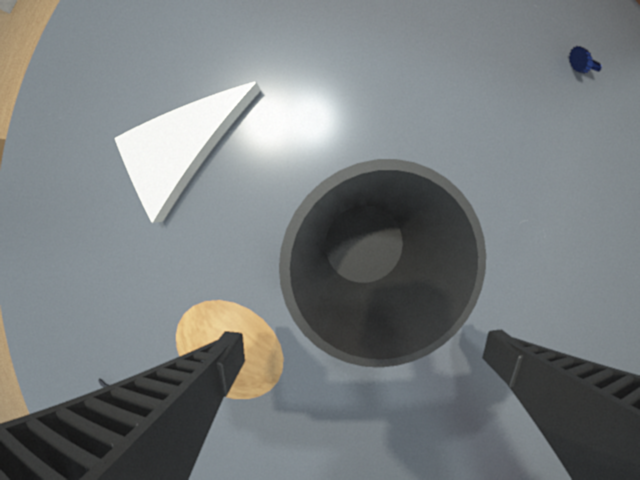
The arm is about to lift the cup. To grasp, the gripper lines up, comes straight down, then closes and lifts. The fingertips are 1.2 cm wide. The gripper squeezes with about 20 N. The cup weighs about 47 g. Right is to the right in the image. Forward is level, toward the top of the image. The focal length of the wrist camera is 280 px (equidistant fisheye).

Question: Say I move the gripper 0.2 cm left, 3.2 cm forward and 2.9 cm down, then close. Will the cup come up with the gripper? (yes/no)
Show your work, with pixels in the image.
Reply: Open fingertips: (252, 262) and (462, 265)
Their height above the table: 2.3 cm
Way in: clear.
The fingers overlap it by 4.7 cm from their tips.
Width at the pads: 6.5 cm
Once gripped, the pads press on it head-on.
Weight: about 47 g
Center of mass: (372, 253), 0.8 cm horizontally from the middle of where it's gripped
The pads can hold that.
Answer: yes
